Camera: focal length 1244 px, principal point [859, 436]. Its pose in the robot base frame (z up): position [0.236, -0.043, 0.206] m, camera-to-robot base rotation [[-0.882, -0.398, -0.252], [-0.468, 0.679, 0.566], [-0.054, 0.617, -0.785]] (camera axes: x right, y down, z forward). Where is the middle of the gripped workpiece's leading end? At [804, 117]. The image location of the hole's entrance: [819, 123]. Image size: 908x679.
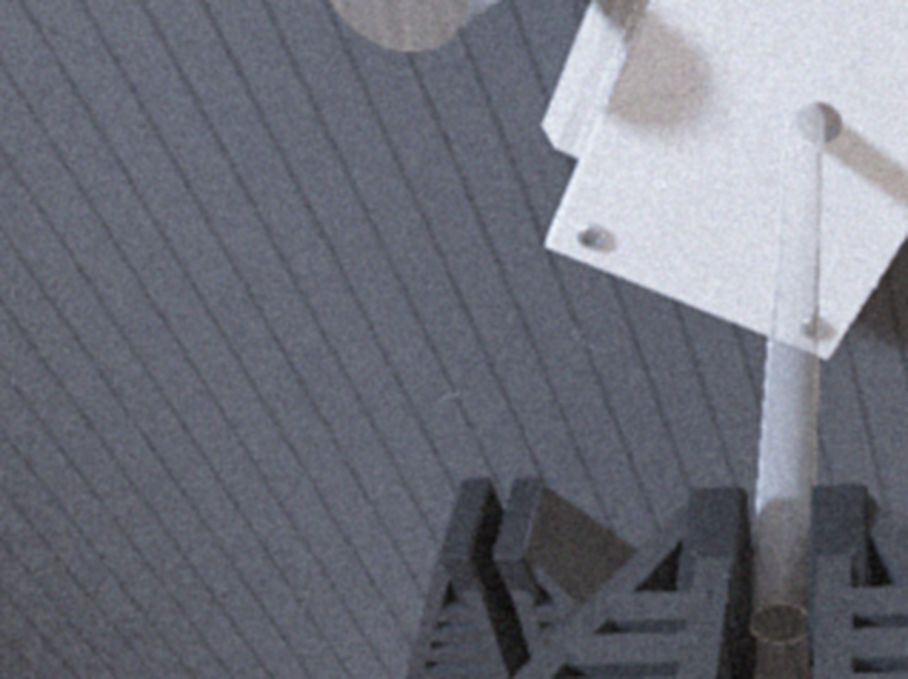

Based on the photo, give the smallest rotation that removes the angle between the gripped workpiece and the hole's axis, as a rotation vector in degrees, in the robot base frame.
[0, -1, 0]
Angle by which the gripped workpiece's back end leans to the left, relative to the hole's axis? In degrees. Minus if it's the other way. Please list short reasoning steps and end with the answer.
Leading end at [804, 117]
50 mm back along its center line: [794, 319]
If it were straight, that would be at [803, 319]
The difference has a component of 8.4 px to the left
At about 8.83 px/mm, that's 8.4 / 8.83 = 1.0 mm
Its back end leans asin(1.0 / 50) = 1° that way, so its leading end points to the right
Final answer: 1
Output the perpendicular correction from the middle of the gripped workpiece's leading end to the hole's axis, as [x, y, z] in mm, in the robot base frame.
[-2.5, 0.1, -0.2]
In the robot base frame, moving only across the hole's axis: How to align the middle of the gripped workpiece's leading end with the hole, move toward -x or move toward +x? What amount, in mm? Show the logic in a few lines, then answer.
Move to the right ≈ 2.2 mm, along [-0.89, -0.45, -0.09]
Move further from the camera ≈ 1.2 mm, along [-0.45, 0.89, -0.04]
x: 2.2 × -0.89 + 1.2 × -0.45 = -2.5 mm
Final answer: 2.5 mm -x
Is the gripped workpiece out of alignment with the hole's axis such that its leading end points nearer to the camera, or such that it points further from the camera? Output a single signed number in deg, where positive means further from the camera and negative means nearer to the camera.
0
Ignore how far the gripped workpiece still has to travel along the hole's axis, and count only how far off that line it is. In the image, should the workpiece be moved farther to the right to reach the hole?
Yes
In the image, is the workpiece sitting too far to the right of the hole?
No
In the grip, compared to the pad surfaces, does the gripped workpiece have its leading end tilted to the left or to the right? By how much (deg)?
0°
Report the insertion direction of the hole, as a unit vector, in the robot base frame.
[0.10, 0.00, -1.00]
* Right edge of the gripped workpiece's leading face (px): [823, 118]
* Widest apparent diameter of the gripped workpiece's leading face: 38 px
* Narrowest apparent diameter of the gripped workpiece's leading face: 35 px
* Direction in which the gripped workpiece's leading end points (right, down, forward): [-0.01, -0.65, 0.76]
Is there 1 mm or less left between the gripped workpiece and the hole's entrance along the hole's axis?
Yes
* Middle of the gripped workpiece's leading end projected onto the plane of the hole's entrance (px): [804, 115]
